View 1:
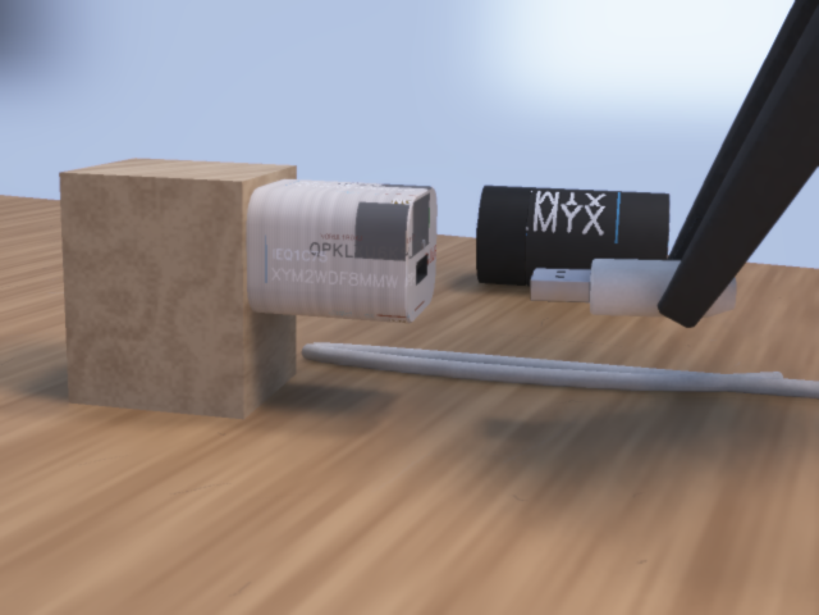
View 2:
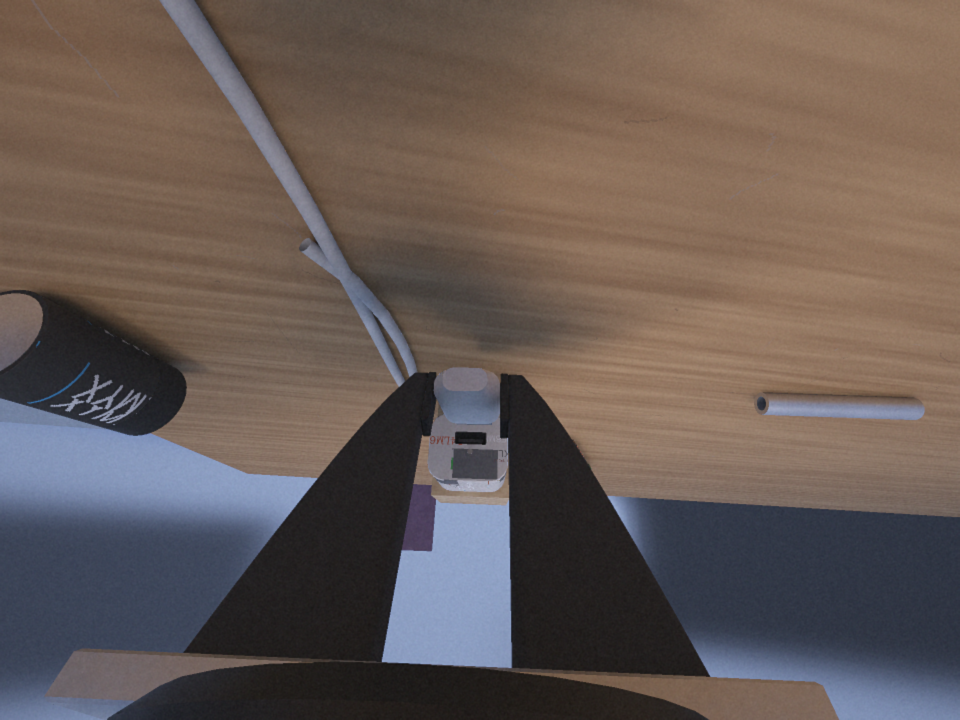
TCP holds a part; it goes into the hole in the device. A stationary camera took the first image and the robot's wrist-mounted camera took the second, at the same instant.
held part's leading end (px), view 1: (532, 284)
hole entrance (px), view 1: (422, 269)
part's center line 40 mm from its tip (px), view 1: (733, 290)
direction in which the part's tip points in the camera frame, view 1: [-0.98, -0.03, 0.18]
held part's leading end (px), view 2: (474, 418)
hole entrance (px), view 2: (470, 438)
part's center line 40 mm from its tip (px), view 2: (464, 379)
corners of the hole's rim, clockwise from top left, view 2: (455, 431), (486, 432), (486, 444), (454, 443)
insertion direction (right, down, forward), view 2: [0.02, 0.41, 0.91]
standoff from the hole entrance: 23.7 mm
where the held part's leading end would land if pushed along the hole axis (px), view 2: (476, 435)
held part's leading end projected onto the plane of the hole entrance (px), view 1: (419, 276)
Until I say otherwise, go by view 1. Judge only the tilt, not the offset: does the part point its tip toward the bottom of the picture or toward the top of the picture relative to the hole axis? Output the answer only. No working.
down
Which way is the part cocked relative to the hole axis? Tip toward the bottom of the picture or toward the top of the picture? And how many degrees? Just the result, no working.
down, 2°
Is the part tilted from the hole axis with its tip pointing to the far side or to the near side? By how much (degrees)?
near side, 1°
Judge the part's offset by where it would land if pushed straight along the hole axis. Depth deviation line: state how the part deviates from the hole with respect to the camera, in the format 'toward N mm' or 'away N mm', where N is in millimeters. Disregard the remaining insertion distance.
toward 2.0 mm
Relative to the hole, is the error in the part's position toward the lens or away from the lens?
Toward the lens
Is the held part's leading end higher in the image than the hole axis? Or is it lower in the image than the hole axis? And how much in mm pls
lower, 1.7 mm
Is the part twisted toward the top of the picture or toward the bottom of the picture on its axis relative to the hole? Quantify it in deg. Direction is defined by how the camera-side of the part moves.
0°
